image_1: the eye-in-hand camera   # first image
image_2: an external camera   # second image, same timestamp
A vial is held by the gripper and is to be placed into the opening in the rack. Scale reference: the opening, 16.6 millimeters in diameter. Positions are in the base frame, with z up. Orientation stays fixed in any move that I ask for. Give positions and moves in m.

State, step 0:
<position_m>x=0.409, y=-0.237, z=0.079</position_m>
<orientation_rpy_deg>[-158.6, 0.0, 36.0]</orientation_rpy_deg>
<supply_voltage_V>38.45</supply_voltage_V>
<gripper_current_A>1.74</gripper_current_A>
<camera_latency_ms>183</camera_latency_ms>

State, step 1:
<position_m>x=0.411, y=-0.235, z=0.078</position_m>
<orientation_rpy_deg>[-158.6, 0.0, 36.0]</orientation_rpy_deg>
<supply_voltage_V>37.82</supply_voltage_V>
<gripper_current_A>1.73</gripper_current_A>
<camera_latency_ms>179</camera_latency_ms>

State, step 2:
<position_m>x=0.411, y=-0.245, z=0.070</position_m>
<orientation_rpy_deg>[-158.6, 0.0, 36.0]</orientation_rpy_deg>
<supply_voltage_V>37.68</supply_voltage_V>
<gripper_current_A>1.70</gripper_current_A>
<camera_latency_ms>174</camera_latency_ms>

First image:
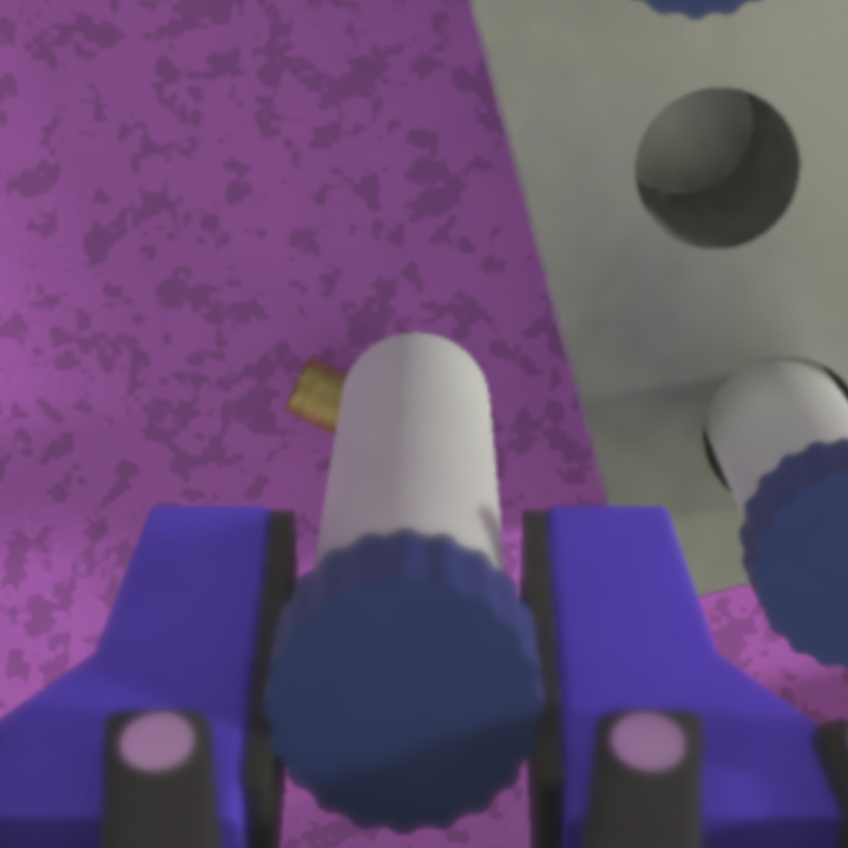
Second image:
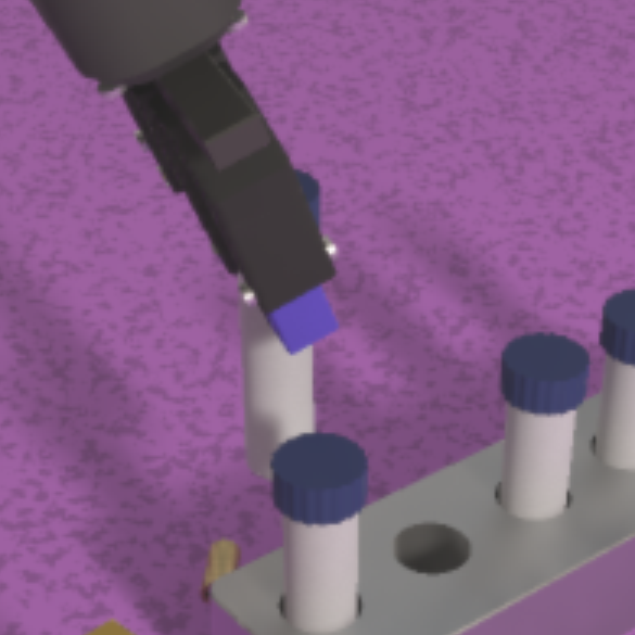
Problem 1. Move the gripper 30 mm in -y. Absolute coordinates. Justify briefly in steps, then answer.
Now at x=0.411, y=-0.245, z=0.070
Move by x=0.000, y=-0.030, z=0.000
x: 0.411 + 0.000 = 0.411
y: -0.245 - 0.030 = -0.275
z: 0.070 + 0.000 = 0.070
Answer: x=0.411, y=-0.275, z=0.070
